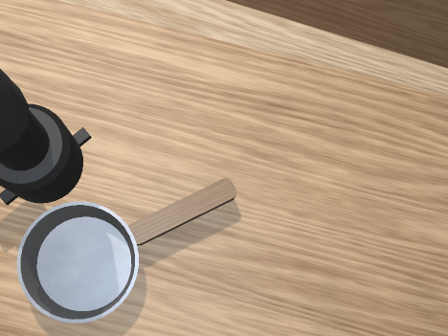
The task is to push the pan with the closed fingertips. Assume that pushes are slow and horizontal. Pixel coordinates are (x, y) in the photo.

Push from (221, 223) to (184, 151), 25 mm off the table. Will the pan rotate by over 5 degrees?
Yes
